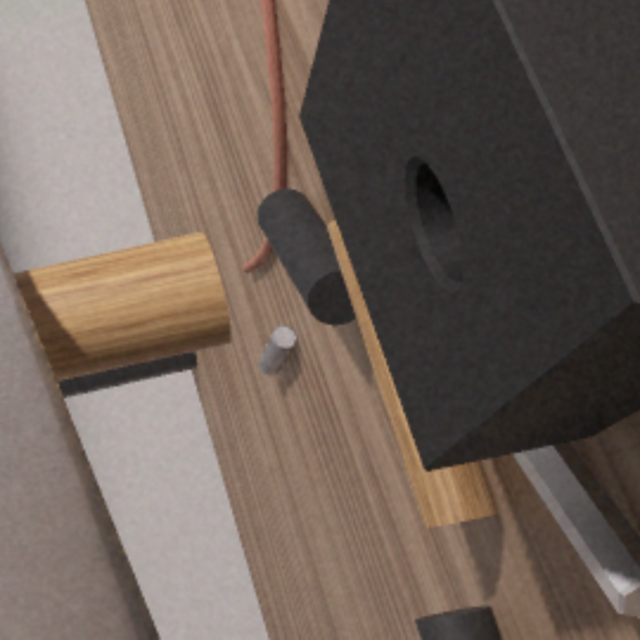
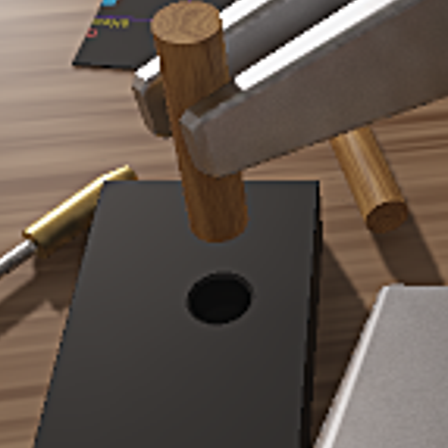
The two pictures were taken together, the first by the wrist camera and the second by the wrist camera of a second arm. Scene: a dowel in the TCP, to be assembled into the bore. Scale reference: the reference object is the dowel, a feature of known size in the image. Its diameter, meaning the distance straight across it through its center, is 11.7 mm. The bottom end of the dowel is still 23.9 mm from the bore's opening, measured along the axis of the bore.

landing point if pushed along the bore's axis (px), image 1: (442, 237)
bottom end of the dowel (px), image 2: (219, 220)
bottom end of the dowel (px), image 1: (215, 287)
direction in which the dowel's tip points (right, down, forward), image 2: [-0.05, 0.72, 0.70]
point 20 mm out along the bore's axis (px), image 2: (210, 238)
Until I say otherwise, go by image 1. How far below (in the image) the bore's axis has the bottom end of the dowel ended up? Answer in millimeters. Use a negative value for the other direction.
1.6
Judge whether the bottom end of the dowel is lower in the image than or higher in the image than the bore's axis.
lower
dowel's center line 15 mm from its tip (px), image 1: (74, 317)
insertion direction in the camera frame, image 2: [-0.05, 0.72, 0.70]
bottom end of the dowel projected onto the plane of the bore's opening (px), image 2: (230, 292)
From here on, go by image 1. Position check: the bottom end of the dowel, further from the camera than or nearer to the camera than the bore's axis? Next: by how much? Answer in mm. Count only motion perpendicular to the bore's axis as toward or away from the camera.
nearer, 2.0 mm
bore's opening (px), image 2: (220, 298)
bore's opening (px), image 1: (432, 223)
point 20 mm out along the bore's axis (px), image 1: (245, 264)
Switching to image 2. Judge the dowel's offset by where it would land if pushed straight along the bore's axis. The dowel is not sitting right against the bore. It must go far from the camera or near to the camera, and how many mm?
Near to the camera, by 0.9 mm.
